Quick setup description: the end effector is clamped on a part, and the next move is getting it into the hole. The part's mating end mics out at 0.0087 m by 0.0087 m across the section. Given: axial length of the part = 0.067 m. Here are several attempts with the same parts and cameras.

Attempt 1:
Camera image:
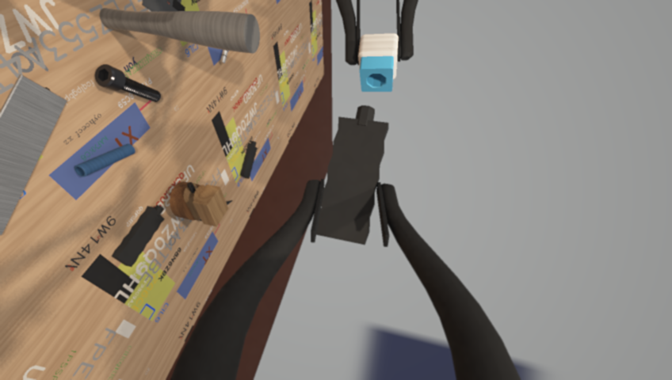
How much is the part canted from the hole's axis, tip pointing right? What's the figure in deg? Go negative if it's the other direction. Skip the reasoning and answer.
5
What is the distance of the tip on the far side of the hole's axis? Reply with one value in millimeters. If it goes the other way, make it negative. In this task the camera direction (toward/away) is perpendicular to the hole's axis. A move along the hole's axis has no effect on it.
0.1
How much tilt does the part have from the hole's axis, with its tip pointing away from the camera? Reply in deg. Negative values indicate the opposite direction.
-13
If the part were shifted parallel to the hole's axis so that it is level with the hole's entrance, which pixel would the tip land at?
[369, 80]

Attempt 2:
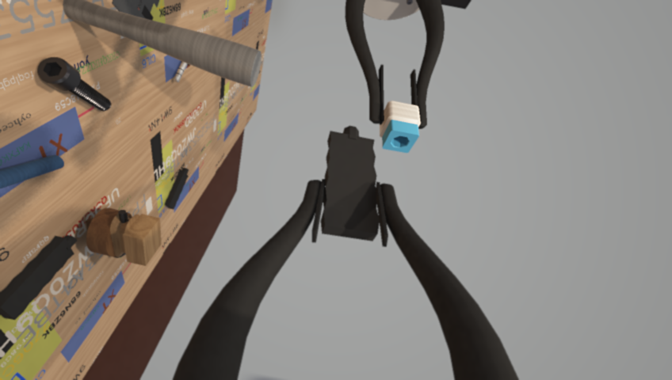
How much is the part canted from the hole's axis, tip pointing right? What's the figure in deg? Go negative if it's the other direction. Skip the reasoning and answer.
-2
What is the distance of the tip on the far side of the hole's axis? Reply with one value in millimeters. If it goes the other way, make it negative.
-11.5
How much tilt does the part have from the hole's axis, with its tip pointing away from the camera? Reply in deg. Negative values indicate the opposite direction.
7
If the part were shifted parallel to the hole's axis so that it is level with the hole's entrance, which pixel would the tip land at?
[350, 130]

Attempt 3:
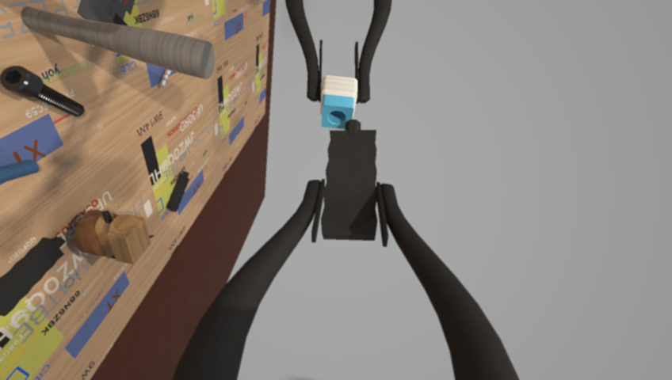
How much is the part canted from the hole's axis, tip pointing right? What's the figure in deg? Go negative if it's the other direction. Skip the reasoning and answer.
0
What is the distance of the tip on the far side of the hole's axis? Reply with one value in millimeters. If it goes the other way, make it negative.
1.7
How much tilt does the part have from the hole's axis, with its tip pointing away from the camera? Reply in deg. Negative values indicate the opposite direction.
0
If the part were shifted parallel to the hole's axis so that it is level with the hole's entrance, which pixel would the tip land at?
[353, 121]

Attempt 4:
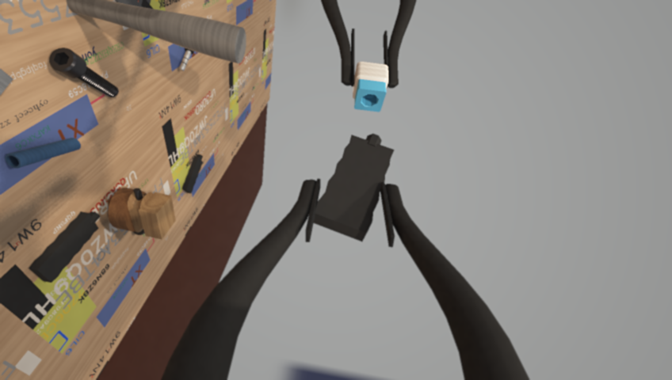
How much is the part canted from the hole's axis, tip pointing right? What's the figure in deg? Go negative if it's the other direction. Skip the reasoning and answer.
13
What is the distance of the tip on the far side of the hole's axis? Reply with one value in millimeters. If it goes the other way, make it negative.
2.8
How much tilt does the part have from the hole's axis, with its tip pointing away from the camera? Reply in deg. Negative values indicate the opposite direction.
17
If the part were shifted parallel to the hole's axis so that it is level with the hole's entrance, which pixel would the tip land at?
[374, 104]

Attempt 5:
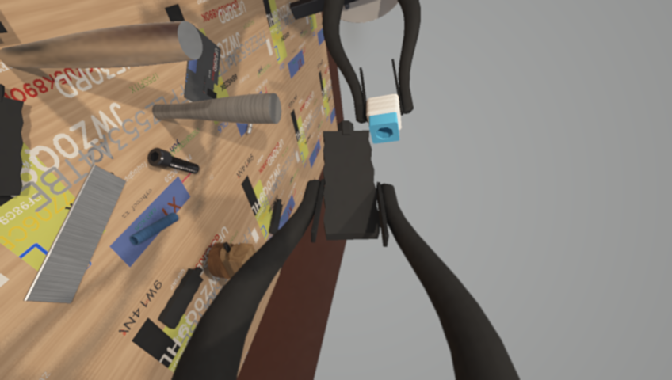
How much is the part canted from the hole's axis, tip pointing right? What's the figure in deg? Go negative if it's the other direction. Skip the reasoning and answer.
-5
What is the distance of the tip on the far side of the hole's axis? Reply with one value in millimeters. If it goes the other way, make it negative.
-16.7
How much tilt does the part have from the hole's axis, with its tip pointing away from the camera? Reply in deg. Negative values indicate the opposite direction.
1
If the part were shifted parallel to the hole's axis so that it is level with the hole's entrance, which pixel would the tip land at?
[346, 114]

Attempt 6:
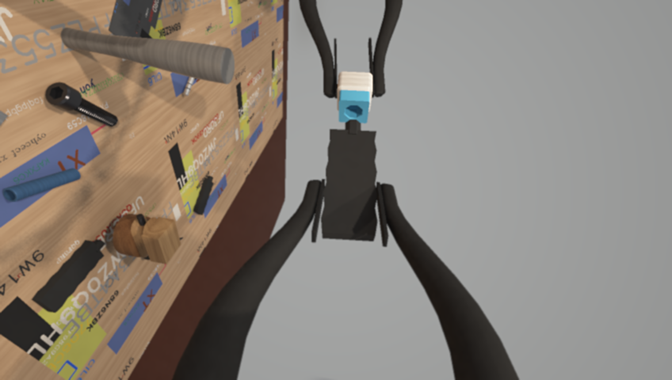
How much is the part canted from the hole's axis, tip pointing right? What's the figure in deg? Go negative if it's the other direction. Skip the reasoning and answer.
0
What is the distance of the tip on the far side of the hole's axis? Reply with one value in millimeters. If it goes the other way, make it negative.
0.0
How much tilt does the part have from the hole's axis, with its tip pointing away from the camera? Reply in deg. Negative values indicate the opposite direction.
0
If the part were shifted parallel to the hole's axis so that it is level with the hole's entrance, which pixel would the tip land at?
[353, 112]
